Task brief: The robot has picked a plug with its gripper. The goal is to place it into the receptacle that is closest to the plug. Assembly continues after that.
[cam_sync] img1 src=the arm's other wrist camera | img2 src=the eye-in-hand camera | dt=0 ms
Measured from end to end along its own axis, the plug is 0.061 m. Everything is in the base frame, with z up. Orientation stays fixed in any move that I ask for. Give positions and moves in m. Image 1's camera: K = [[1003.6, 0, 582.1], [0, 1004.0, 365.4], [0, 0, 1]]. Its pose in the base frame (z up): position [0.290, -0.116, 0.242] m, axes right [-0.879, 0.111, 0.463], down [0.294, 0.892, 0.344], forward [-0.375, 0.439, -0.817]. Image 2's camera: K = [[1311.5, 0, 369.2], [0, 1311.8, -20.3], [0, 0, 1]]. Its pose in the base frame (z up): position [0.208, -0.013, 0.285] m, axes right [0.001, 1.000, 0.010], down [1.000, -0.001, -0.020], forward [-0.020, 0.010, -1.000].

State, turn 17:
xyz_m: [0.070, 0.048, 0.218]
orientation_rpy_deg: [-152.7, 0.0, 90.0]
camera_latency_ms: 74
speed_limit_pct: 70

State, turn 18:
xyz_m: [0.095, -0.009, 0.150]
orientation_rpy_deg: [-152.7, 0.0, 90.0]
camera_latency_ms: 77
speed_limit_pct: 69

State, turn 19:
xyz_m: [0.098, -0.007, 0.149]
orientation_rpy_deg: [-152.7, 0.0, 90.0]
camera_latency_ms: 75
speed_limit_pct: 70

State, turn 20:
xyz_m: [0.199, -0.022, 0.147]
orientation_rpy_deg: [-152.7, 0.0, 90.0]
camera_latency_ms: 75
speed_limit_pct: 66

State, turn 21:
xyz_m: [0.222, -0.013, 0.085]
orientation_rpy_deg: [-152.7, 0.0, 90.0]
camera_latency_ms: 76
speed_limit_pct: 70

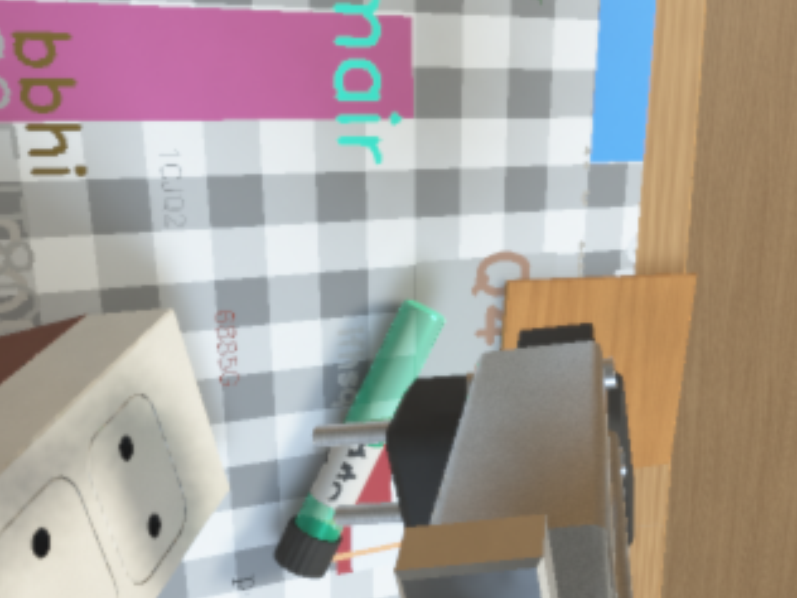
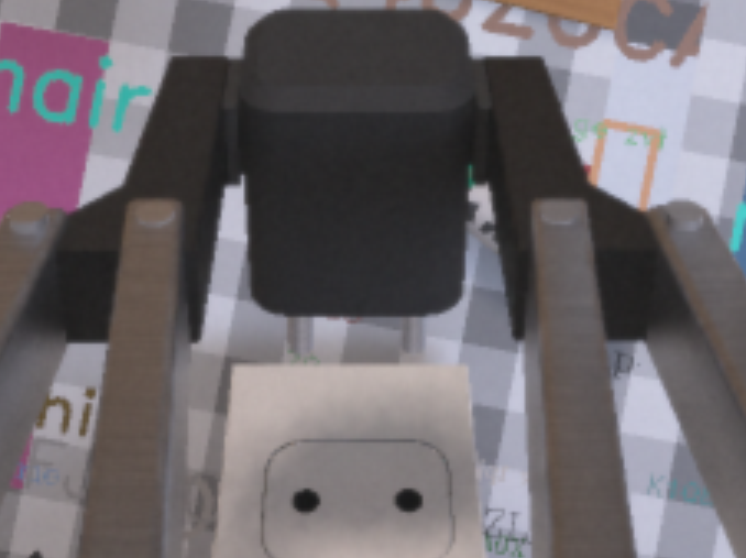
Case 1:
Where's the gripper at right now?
[0.222, -0.013, 0.085]
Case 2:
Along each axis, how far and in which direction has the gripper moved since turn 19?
[0.124, -0.006, -0.064]
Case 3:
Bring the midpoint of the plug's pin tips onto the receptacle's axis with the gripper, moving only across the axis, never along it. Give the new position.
[0.222, -0.013, 0.085]
